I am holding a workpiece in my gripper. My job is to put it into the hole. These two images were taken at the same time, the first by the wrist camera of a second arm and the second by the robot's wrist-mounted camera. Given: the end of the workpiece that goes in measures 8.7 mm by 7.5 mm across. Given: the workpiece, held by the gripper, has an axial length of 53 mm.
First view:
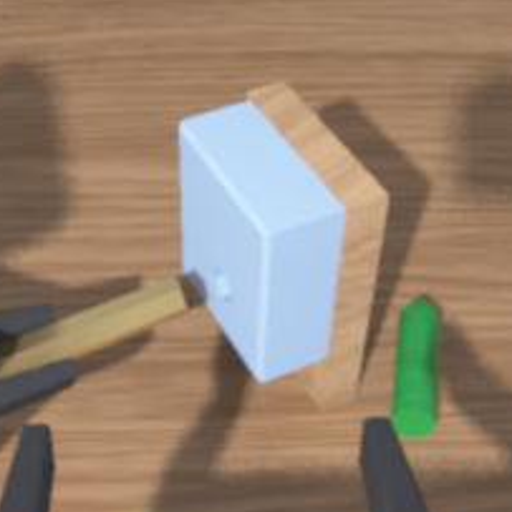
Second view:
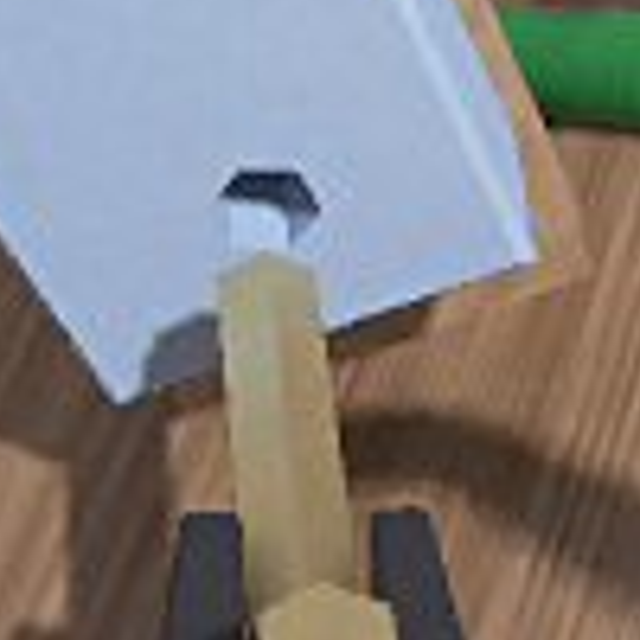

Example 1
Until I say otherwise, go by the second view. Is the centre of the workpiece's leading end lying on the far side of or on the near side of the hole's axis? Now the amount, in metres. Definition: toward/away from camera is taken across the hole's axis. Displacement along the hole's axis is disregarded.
0.0009 m to the near side
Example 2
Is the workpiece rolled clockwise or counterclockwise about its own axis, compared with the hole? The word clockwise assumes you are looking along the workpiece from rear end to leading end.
Clockwise
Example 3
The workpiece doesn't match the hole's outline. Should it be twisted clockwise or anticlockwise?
anticlockwise
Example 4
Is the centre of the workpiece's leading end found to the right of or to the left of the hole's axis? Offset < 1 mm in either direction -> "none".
none
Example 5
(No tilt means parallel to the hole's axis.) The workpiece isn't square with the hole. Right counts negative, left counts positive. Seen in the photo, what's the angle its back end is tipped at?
-1.9°
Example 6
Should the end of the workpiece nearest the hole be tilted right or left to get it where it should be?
right
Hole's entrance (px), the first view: (222, 283)
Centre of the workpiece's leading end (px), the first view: (179, 295)
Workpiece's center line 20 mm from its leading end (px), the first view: (94, 329)
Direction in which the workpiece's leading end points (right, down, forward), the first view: [0.89, -0.38, 0.26]
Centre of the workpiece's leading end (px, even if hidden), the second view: (265, 289)
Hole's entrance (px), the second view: (264, 209)
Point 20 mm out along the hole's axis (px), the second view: (276, 387)
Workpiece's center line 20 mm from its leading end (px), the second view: (286, 478)
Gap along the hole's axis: 0.0103 m
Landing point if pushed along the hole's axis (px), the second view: (259, 201)
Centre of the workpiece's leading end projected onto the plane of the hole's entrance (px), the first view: (222, 280)
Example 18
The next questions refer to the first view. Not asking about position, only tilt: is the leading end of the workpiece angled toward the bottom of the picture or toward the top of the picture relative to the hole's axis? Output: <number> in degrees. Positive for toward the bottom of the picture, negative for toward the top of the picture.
-1.6
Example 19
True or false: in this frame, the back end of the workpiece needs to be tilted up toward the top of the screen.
True
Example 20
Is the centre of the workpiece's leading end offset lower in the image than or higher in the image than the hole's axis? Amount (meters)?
0.0006 m higher
